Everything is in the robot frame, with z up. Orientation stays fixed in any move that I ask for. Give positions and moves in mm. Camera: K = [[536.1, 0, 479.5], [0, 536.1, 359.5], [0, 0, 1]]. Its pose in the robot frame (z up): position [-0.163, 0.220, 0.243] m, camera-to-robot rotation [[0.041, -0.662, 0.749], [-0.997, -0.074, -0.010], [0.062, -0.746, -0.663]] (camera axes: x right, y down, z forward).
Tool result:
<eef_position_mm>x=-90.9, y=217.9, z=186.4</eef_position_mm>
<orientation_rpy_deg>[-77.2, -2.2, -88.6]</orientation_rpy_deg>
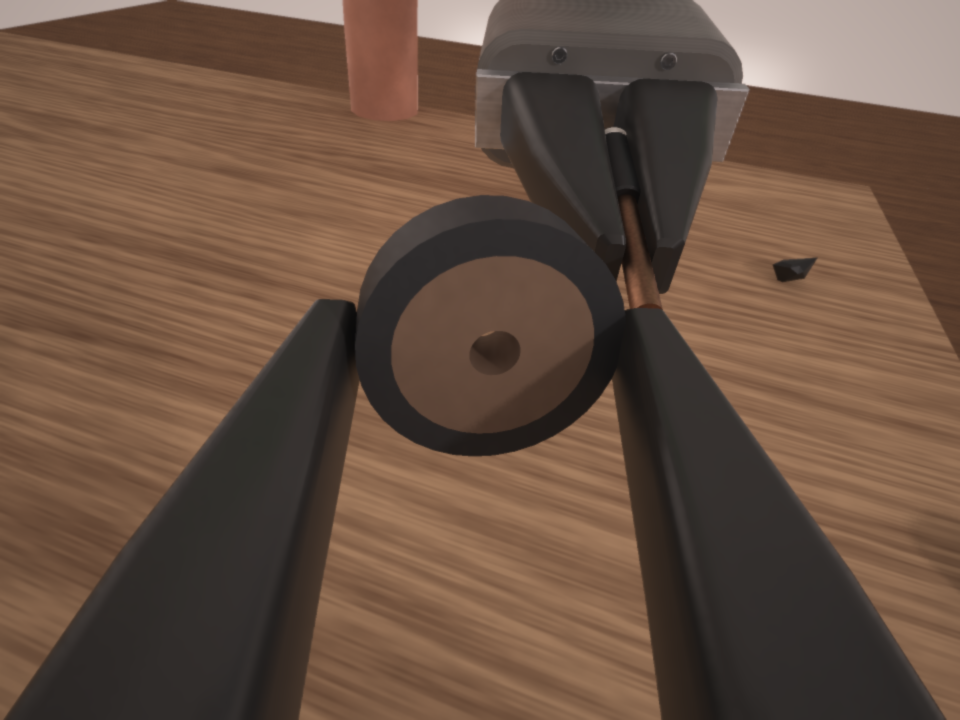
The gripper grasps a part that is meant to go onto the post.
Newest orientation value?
[-77.2, -2.2, -88.6]
